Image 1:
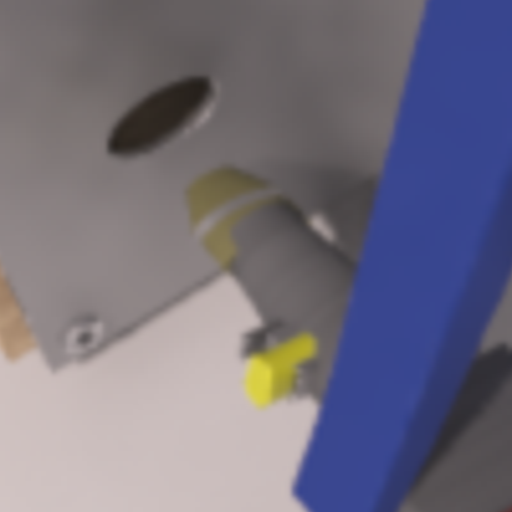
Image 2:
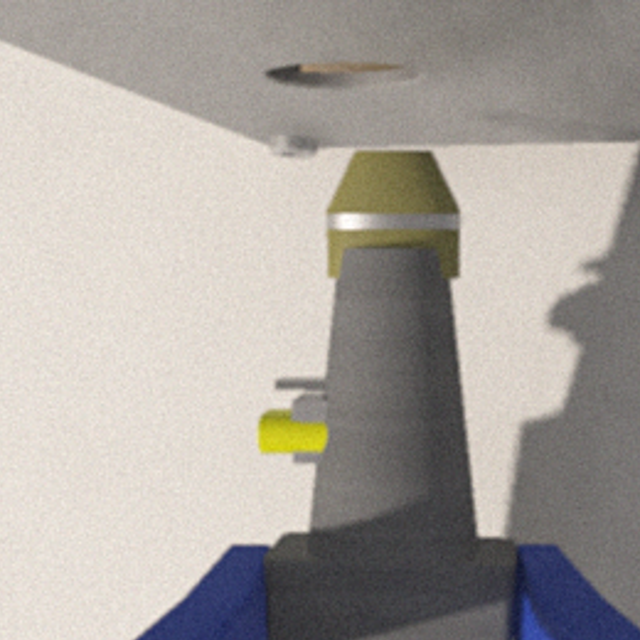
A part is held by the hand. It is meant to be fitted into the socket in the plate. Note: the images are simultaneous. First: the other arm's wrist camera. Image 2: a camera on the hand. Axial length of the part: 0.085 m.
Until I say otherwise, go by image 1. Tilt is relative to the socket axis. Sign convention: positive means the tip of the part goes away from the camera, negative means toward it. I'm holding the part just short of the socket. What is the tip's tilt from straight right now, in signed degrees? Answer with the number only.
-6
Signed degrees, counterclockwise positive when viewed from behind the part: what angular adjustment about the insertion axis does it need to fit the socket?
+17
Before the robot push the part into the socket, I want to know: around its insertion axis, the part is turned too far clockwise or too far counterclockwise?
Too far clockwise
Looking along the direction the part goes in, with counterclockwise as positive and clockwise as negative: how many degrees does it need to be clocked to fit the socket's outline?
17°
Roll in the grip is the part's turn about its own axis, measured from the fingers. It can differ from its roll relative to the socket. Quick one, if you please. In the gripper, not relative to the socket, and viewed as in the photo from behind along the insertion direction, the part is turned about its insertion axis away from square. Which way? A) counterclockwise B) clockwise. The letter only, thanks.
A
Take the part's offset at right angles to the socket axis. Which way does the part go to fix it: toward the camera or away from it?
Toward the camera, 8.9 mm.
